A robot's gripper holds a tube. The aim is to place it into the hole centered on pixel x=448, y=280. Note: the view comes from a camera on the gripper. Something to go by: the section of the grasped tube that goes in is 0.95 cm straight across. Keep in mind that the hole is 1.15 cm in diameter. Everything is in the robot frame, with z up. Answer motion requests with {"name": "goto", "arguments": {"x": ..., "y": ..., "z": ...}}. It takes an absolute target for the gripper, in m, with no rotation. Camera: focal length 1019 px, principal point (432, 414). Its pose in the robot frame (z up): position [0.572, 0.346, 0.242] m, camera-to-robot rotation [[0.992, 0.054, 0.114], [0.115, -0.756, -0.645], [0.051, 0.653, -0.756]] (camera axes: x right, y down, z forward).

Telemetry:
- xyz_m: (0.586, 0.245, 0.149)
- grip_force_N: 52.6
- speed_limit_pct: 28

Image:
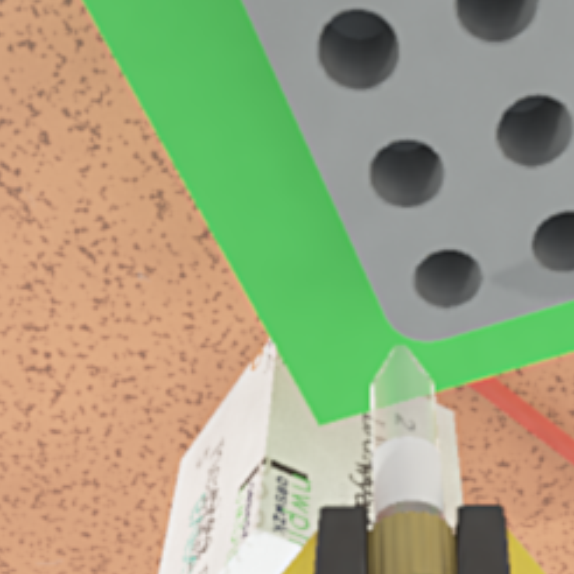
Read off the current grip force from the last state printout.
52.6 N

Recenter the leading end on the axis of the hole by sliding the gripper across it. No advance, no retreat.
{"name": "goto", "arguments": {"x": 0.594, "y": 0.248, "z": 0.149}}
